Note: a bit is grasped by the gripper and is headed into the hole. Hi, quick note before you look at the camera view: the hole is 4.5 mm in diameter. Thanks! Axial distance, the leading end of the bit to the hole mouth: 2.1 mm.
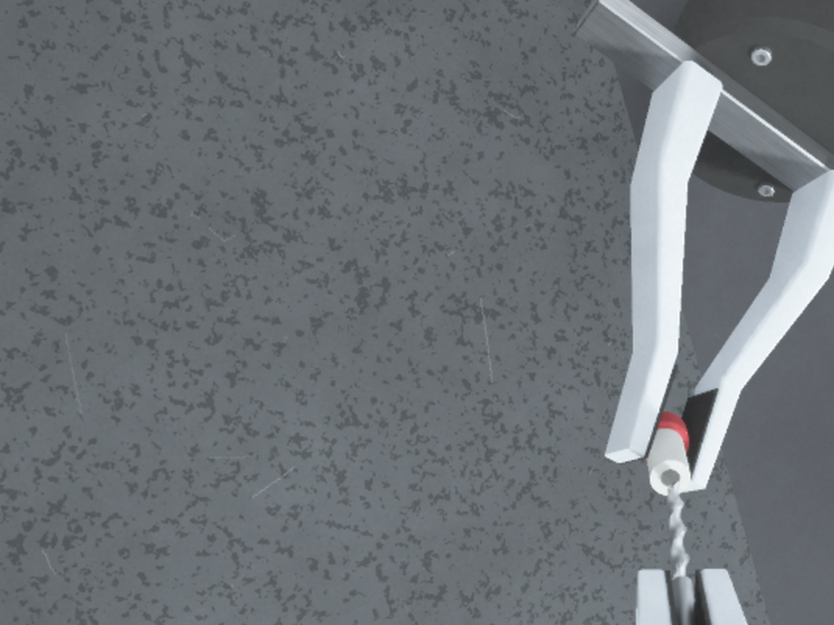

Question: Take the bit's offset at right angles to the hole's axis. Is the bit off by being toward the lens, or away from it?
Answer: Away from the lens, 1.1 mm.
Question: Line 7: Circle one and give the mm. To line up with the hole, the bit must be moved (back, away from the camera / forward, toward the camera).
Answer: Forward, toward the camera, 1.1 mm
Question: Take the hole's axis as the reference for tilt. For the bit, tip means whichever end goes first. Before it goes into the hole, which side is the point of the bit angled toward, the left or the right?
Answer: It's angled toward the right.
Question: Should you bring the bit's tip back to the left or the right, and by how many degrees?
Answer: The left, 3°
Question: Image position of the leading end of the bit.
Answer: (673, 486)
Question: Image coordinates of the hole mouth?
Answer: (670, 478)
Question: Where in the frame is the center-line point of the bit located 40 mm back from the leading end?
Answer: (683, 603)
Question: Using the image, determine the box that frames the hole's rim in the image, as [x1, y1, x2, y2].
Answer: [660, 469, 680, 486]
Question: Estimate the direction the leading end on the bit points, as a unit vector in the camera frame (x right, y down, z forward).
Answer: [0.10, -0.48, 0.87]
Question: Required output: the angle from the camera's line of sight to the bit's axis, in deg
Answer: 31°
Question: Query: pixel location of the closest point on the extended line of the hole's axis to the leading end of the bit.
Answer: (671, 482)
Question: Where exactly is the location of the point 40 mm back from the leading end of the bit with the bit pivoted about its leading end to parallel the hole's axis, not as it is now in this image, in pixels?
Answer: (694, 597)
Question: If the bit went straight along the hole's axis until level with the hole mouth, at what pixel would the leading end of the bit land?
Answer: (673, 481)
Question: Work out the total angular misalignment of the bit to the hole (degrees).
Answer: 3°
